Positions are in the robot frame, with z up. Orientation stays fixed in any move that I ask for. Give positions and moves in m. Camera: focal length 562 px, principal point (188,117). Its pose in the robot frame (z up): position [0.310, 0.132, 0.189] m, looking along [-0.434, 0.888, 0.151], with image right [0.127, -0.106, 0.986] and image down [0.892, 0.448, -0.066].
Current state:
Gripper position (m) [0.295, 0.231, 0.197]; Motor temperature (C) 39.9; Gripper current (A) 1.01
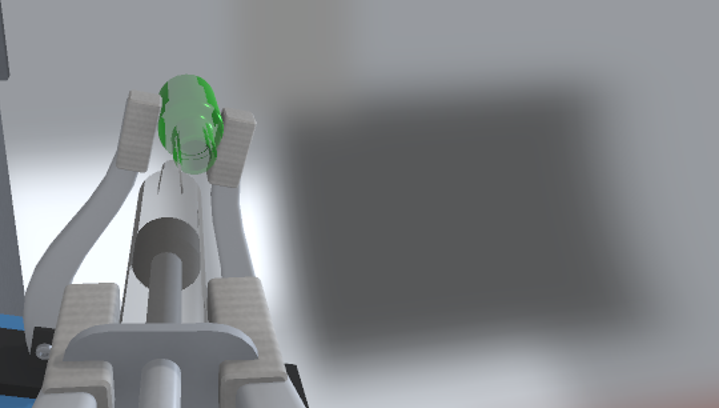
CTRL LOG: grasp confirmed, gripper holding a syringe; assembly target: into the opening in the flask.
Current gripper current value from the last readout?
1.01 A

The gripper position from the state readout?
[0.295, 0.231, 0.197]
